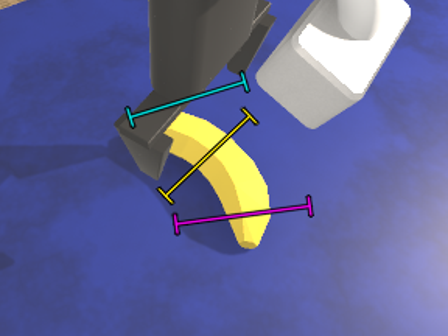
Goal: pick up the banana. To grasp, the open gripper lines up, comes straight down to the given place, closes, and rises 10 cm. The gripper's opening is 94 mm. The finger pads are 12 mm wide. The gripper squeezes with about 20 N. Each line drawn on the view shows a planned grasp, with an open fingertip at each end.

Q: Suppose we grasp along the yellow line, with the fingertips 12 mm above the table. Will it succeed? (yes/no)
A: yes
